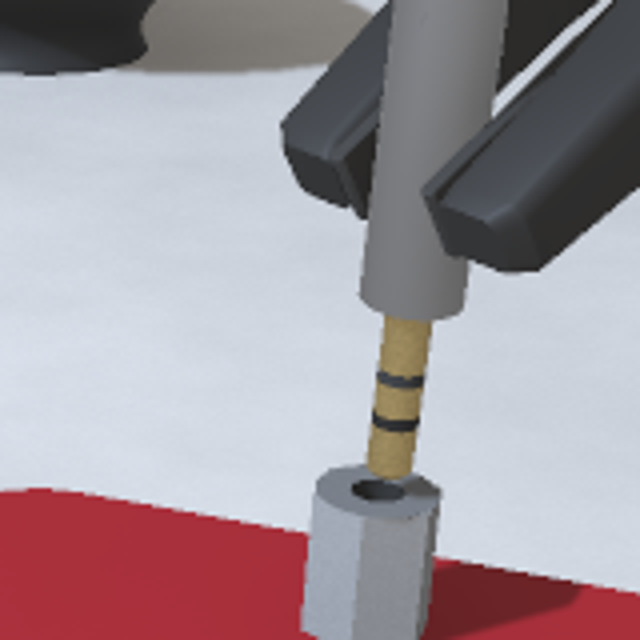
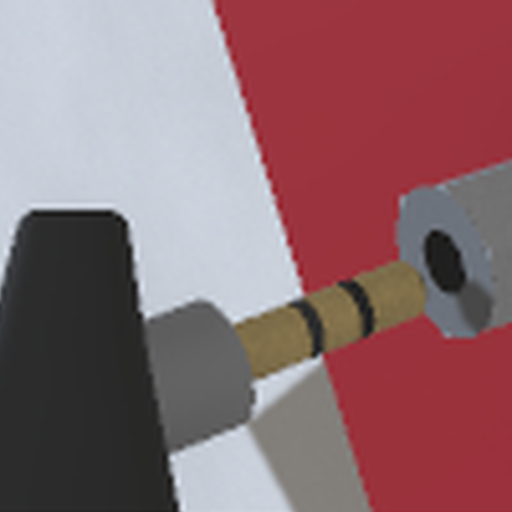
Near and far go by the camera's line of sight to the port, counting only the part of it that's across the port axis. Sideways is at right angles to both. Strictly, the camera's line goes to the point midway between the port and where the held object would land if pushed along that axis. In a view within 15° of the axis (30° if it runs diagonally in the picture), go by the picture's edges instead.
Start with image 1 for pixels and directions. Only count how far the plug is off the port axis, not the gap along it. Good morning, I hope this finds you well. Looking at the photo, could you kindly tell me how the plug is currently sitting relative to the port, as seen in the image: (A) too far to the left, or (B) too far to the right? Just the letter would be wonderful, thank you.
B
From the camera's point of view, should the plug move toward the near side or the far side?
Toward the far side.
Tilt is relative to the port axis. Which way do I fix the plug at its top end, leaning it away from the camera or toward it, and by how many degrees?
Away from the camera, 2.6°
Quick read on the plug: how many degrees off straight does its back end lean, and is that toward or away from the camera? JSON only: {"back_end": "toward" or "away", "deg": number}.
{"back_end": "toward", "deg": 2.6}
